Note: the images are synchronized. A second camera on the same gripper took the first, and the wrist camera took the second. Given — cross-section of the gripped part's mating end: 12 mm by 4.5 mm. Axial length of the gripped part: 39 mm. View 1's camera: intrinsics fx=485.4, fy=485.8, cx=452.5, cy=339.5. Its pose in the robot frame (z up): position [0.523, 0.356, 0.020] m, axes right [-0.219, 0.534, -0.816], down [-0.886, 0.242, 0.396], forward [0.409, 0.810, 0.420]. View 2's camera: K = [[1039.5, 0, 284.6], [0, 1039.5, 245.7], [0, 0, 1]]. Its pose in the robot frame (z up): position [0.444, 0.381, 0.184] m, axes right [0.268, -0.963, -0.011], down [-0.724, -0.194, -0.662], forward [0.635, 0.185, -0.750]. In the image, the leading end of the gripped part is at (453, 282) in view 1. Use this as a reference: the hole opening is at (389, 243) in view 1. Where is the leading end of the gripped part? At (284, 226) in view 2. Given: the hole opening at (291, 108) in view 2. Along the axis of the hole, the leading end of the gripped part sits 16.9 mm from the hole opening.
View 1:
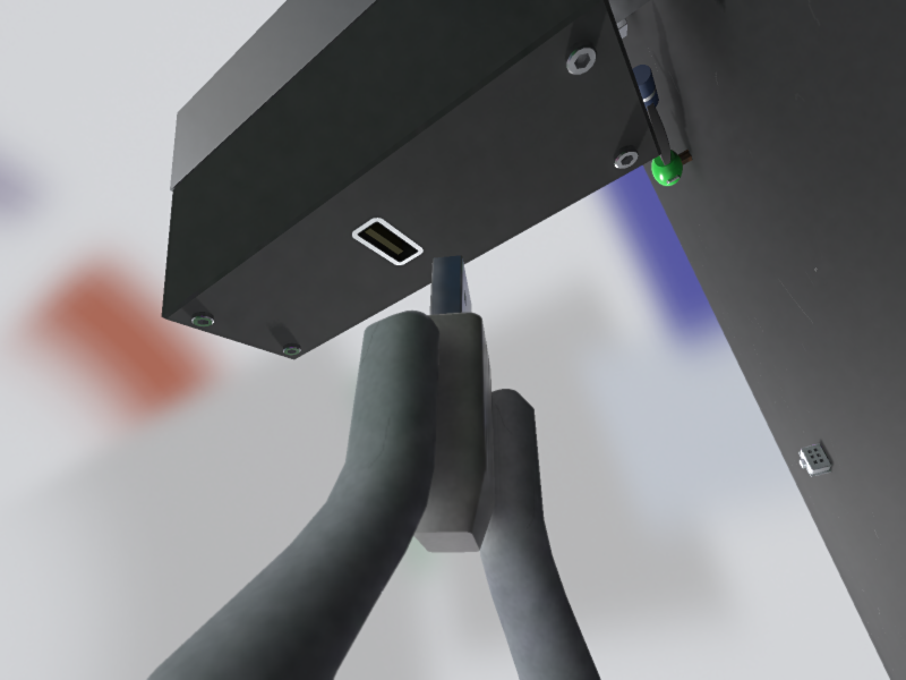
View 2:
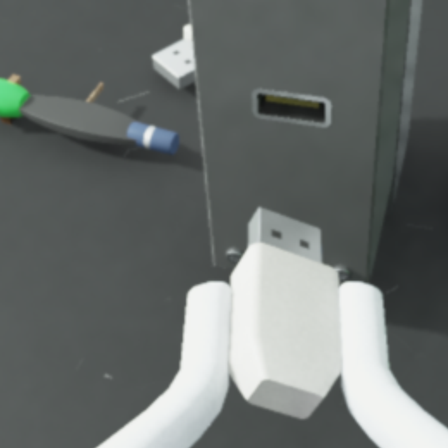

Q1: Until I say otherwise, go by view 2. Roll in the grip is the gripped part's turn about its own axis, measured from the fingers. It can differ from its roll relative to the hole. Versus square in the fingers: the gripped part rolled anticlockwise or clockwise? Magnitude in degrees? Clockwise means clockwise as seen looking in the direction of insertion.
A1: 26 degrees clockwise

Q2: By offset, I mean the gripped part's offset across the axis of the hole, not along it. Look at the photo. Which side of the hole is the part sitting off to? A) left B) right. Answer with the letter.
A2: B

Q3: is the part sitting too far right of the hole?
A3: yes

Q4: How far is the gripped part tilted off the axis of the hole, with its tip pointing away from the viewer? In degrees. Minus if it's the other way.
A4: 9

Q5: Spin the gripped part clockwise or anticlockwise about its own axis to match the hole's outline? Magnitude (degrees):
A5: 26 degrees anticlockwise

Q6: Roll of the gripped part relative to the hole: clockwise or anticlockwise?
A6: clockwise

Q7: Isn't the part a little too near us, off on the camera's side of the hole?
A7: No

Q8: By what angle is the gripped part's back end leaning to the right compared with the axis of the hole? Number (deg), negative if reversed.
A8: 11

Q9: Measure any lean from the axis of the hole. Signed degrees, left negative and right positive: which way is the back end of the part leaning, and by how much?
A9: +11°
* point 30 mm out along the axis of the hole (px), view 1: (413, 389)
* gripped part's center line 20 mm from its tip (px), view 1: (451, 394)
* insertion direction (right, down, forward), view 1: [-0.19, -0.87, 0.45]
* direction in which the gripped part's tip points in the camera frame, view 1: [0.01, -0.82, 0.57]
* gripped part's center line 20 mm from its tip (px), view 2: (284, 308)
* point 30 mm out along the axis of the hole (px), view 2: (250, 229)
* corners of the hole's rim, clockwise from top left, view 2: (256, 92), (326, 102), (325, 123), (257, 114)
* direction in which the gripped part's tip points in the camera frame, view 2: [0.00, -0.68, 0.73]
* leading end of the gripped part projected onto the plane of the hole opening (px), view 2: (304, 160)
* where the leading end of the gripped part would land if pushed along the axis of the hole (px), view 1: (434, 202)
